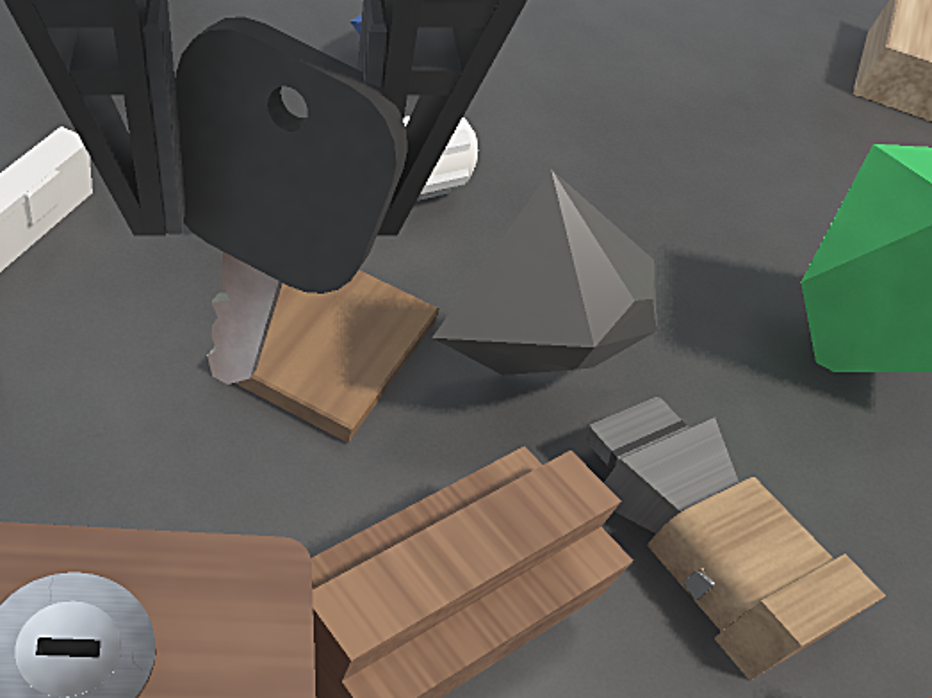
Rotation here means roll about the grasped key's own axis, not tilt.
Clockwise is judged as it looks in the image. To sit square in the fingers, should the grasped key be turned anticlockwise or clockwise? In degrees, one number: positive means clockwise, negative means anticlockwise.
-27

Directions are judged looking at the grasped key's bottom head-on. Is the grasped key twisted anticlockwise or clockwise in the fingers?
anticlockwise

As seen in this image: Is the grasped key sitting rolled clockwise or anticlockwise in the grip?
clockwise
